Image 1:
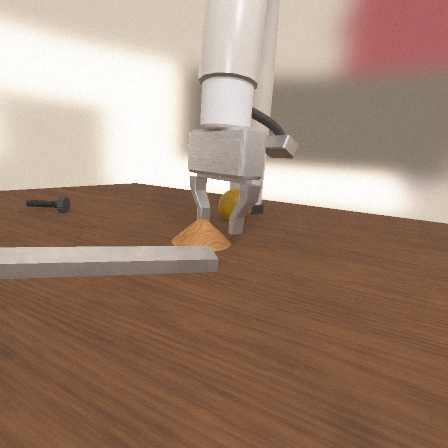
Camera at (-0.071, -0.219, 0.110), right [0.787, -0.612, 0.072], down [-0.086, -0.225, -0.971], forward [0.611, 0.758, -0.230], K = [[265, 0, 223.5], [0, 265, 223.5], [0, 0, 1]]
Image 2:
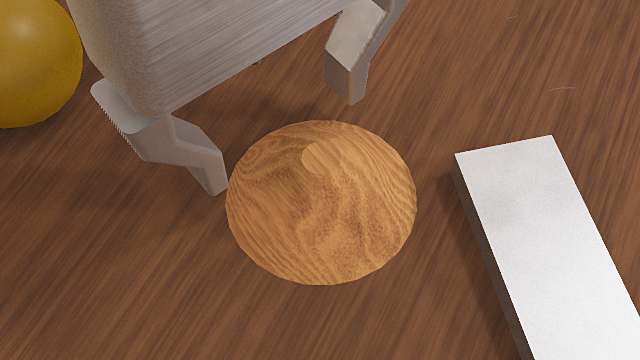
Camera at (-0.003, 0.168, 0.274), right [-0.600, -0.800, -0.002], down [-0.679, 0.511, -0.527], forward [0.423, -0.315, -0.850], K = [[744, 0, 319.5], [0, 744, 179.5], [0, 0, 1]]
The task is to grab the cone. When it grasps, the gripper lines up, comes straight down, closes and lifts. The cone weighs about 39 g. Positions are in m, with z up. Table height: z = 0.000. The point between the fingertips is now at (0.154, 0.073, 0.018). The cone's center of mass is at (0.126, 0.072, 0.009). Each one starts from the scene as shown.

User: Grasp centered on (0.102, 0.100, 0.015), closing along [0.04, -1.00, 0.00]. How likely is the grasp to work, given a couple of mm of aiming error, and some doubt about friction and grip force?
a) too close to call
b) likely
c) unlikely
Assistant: c

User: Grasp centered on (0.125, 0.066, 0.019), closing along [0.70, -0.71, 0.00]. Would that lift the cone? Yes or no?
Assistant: No

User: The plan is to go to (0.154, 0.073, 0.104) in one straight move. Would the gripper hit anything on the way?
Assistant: No

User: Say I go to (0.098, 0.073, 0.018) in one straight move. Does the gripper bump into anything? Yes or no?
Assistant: No
